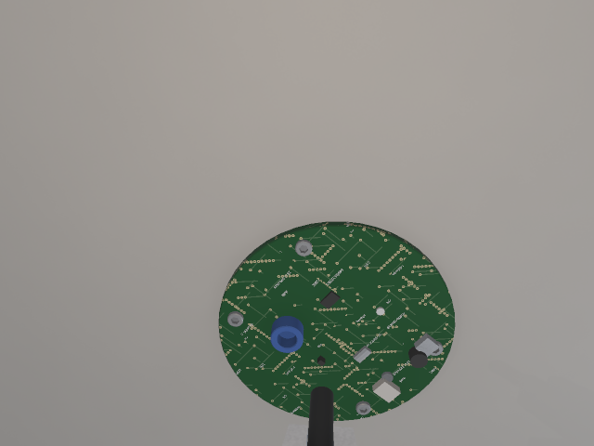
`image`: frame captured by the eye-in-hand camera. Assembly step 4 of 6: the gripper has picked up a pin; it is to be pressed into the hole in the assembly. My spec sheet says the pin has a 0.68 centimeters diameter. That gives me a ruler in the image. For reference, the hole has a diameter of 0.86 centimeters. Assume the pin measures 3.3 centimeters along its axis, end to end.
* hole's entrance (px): (286, 340)
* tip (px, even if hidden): (322, 393)
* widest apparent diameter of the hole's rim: 20 px
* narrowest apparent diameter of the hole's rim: 16 px
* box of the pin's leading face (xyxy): [312, 386, 331, 401]
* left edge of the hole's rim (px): (276, 339)
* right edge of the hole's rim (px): (296, 340)
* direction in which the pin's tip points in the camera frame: [0.07, -0.41, 0.91]
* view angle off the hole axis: 37.0 degrees
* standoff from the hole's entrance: 64.2 mm
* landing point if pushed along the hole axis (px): (321, 281)
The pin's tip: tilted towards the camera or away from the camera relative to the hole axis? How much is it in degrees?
0.0 degrees
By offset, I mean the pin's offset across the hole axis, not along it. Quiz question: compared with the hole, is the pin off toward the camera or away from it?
Toward it
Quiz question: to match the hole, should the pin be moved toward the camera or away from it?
Away from it
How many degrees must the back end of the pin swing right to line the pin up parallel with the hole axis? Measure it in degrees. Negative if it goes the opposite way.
1.9
